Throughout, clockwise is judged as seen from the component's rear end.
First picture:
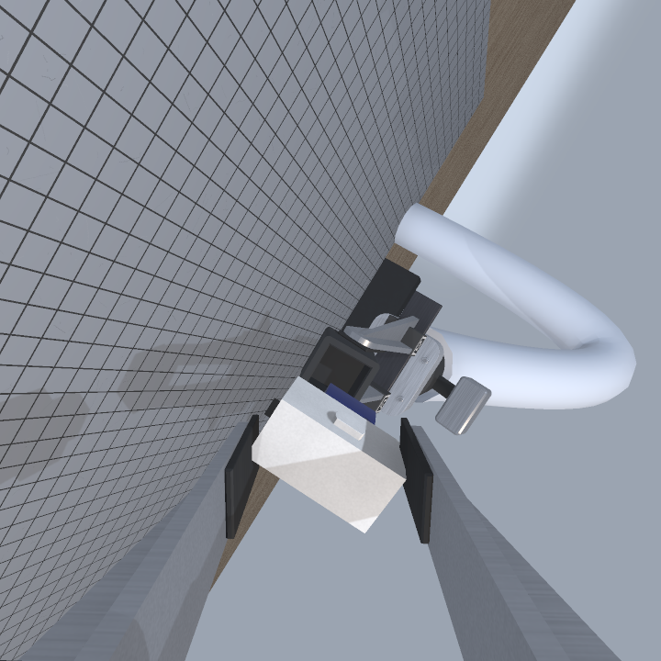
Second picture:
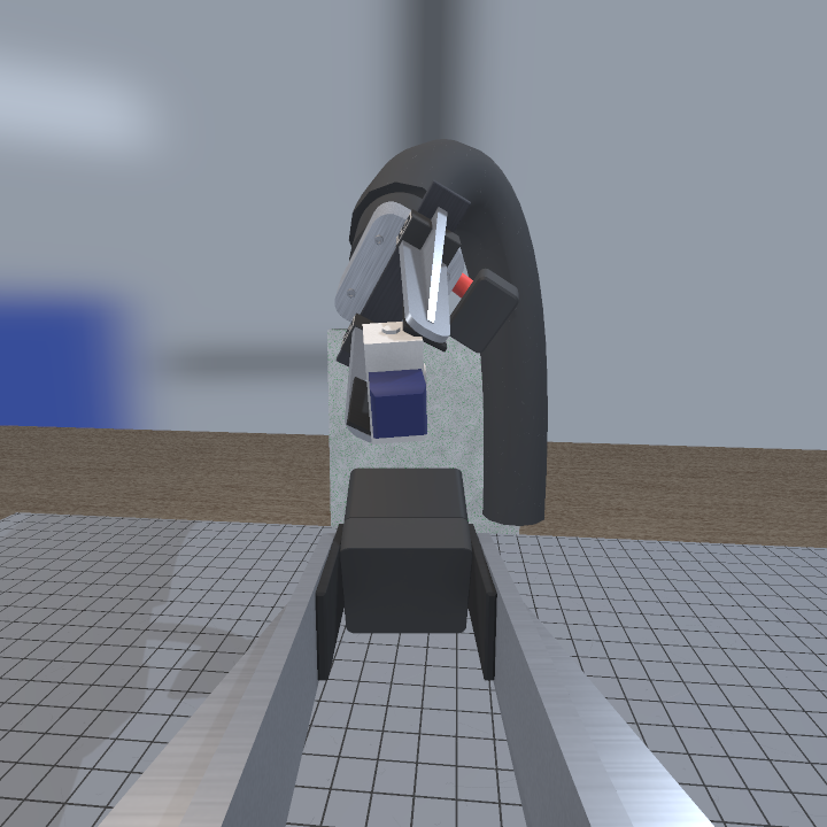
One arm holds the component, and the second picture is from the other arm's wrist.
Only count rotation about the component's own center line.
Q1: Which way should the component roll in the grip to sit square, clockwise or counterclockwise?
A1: Counterclockwise
